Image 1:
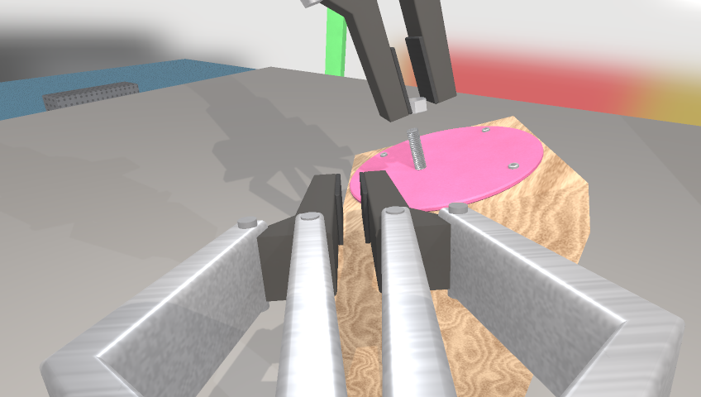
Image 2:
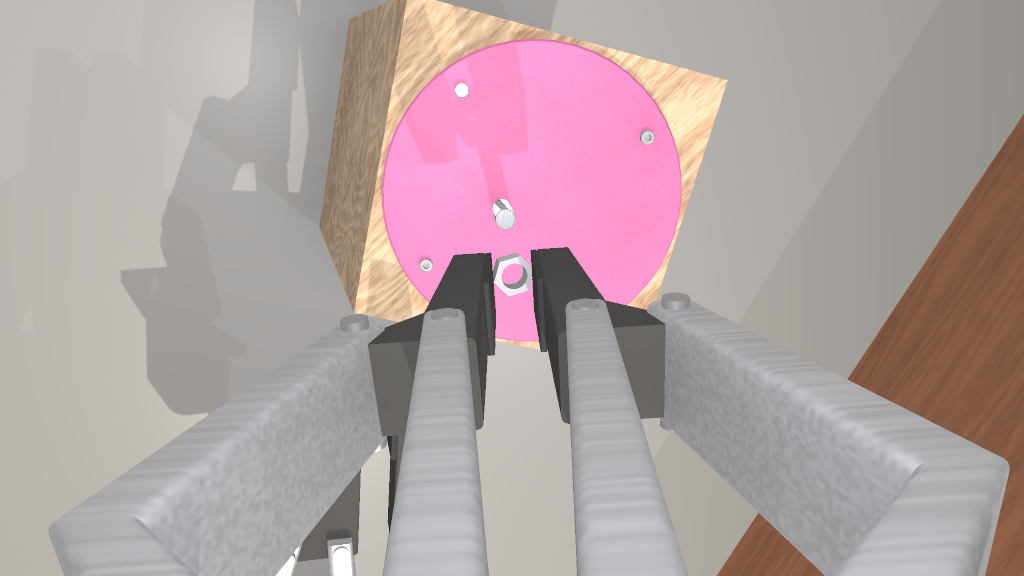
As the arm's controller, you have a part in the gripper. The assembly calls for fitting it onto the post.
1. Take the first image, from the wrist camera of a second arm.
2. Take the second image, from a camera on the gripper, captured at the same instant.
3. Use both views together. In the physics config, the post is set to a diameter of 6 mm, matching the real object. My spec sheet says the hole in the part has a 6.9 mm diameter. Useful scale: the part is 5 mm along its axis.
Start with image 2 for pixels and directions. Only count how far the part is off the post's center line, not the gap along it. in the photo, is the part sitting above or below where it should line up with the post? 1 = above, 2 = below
2

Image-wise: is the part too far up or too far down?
Too far down

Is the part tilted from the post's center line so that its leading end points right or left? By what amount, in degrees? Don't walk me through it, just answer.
8° left
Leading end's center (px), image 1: (415, 111)
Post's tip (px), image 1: (412, 129)
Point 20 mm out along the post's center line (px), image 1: (402, 89)
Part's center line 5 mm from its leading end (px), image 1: (414, 99)
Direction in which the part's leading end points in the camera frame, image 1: [0.16, 0.91, 0.38]
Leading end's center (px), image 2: (510, 271)
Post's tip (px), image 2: (505, 219)
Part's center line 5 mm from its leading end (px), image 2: (514, 276)
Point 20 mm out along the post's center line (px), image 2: (510, 233)
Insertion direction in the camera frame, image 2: [-0.07, -0.29, 0.95]
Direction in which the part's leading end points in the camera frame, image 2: [-0.20, -0.27, 0.94]
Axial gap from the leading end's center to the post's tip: 1.14 cm
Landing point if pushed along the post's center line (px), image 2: (508, 261)
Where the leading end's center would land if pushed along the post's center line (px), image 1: (421, 135)
